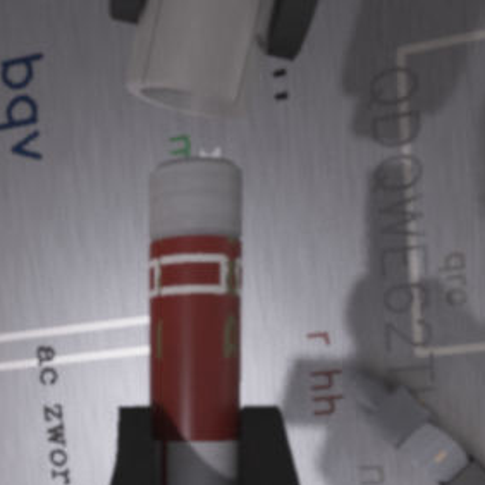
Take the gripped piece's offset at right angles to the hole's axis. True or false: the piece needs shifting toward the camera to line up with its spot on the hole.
False
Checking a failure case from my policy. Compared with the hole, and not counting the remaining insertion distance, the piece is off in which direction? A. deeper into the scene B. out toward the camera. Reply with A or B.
B
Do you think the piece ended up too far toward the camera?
Yes
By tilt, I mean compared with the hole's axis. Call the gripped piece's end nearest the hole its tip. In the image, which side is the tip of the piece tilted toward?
Left
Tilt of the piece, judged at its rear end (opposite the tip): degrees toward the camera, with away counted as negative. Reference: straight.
10°
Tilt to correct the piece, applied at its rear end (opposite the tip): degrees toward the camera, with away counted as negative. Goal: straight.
-10°
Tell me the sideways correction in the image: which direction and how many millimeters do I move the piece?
Left, 3.4 mm
